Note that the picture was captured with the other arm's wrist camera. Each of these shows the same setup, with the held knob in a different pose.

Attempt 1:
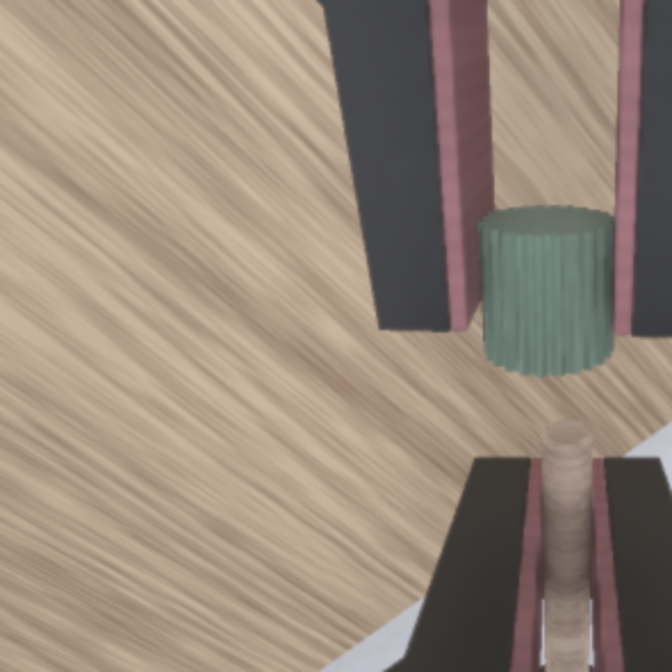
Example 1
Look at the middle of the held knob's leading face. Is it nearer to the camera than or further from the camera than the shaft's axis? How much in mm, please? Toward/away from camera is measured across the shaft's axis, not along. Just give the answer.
Further, 0.6 mm
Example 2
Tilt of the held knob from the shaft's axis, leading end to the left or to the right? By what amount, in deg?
0 degrees
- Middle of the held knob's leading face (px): [549, 347]

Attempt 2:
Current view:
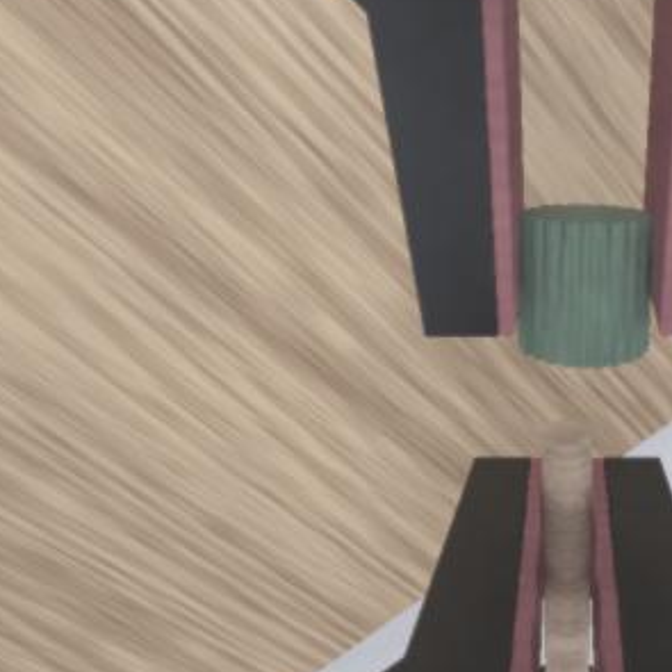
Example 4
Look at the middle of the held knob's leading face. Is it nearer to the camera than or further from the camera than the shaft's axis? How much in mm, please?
Further, 0.5 mm
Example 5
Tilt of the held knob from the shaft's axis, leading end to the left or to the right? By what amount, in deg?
Left, 1 degree
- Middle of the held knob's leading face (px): [583, 344]

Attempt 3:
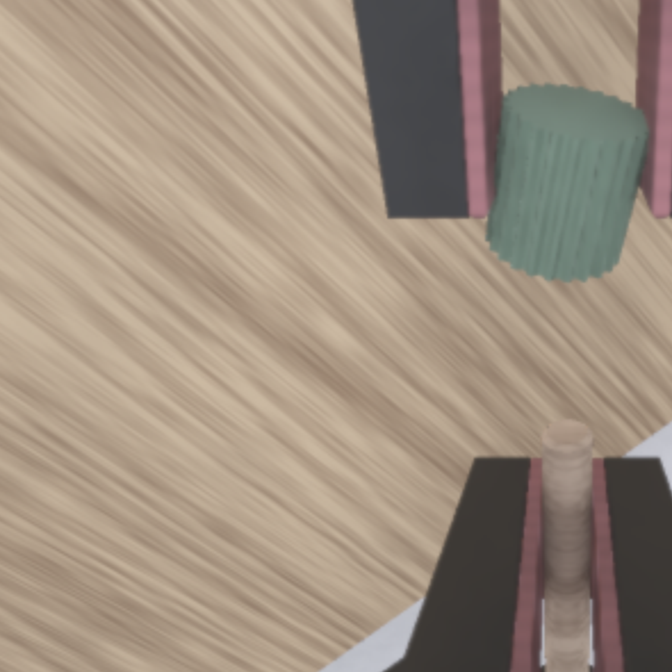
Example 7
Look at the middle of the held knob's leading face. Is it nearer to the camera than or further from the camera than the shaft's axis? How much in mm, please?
Further, 1.1 mm
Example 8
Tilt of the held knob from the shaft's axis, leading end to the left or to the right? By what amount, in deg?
Left, 10 degrees
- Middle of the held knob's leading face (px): [553, 242]

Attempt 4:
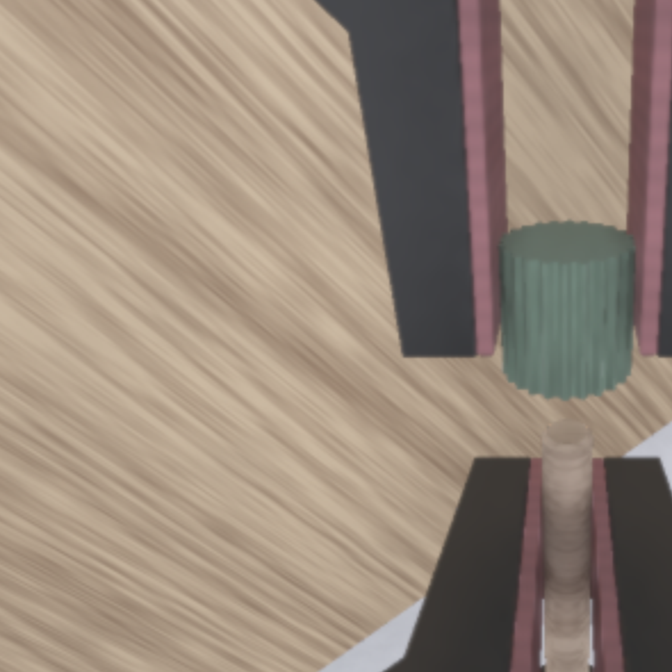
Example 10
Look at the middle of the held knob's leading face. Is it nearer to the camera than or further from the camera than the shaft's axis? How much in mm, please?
0.0 mm
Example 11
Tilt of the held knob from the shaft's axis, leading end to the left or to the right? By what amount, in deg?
0 degrees
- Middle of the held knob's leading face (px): [567, 365]

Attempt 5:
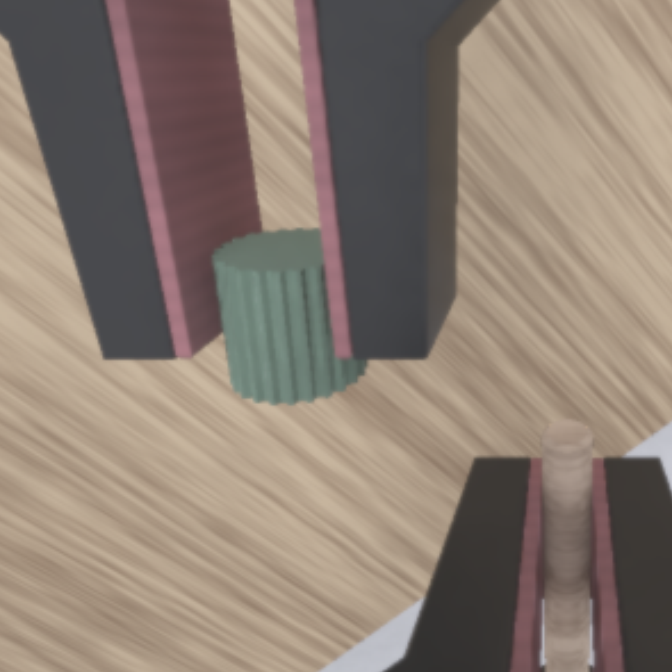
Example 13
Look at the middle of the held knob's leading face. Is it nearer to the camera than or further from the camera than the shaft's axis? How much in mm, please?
Further, 8.4 mm
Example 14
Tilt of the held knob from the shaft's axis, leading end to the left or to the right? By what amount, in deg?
Left, 3 degrees
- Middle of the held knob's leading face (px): [301, 370]

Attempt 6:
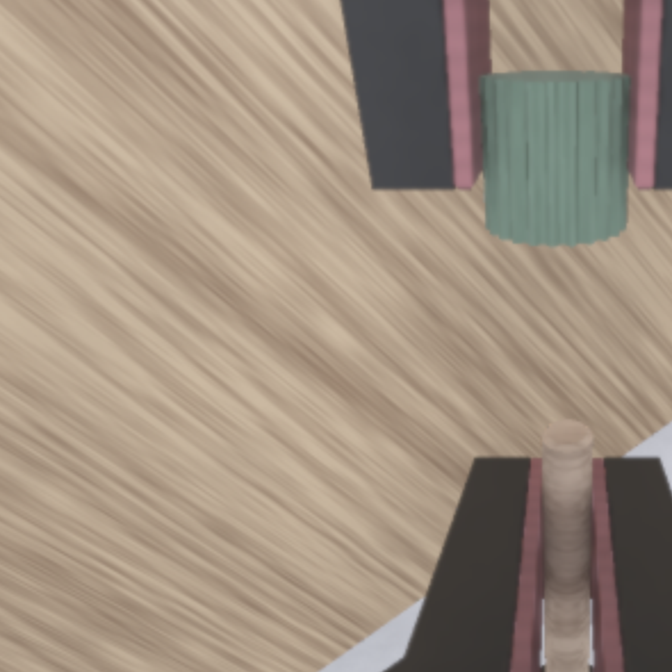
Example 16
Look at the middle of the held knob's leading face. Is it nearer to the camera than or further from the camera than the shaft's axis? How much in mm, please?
Nearer, 0.3 mm
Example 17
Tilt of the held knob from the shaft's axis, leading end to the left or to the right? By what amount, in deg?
0 degrees
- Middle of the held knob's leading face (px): [556, 224]

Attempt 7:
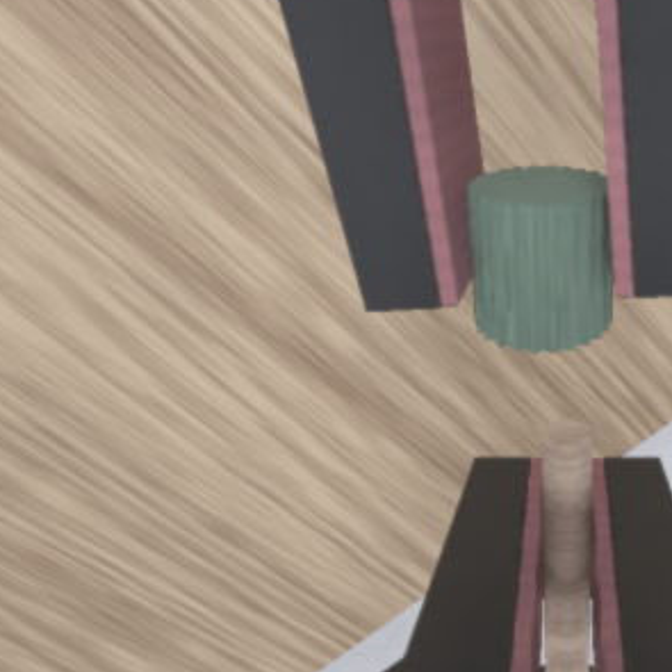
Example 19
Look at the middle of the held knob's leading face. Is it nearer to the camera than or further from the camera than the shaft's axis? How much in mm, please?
Nearer, 1.9 mm
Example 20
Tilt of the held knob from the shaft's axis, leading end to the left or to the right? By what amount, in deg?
0 degrees
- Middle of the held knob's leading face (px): [543, 318]

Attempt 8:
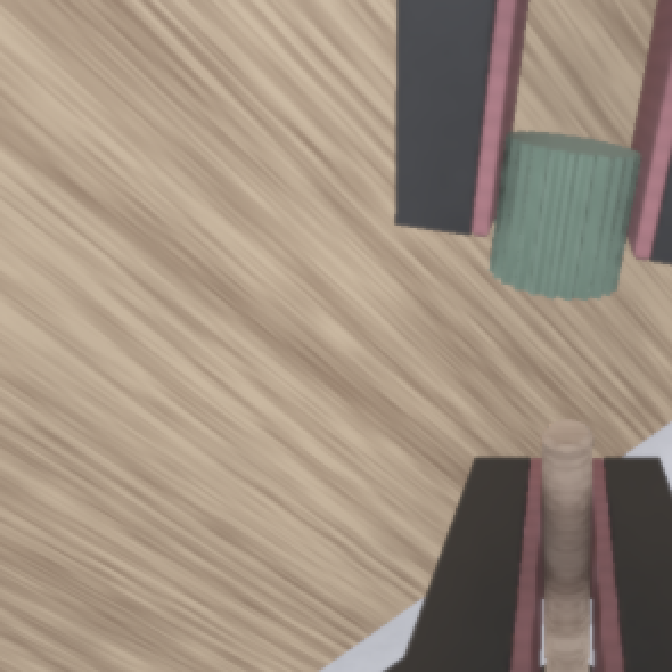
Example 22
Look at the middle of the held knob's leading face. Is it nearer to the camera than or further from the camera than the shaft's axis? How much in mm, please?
Further, 3.3 mm
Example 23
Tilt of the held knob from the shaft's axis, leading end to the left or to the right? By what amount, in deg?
Left, 9 degrees
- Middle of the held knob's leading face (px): [553, 275]
